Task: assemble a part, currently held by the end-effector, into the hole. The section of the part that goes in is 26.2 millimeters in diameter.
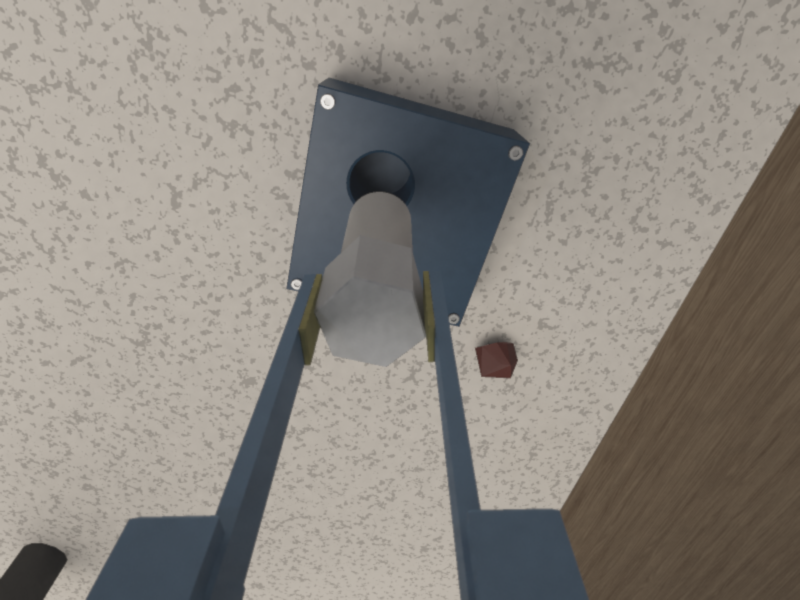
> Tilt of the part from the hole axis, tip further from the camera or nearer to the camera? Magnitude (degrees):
3° nearer
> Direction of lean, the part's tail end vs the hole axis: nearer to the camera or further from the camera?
Further
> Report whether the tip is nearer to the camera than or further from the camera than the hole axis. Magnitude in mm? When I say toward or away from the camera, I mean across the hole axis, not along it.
6.0 mm further
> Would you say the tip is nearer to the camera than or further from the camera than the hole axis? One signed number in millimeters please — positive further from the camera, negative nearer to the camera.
6.0
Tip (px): (380, 221)
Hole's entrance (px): (380, 185)
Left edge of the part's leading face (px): (349, 218)
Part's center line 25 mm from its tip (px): (377, 249)
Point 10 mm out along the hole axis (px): (379, 191)
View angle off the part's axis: 24°
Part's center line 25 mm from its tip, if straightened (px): (377, 245)
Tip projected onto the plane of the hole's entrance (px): (382, 198)
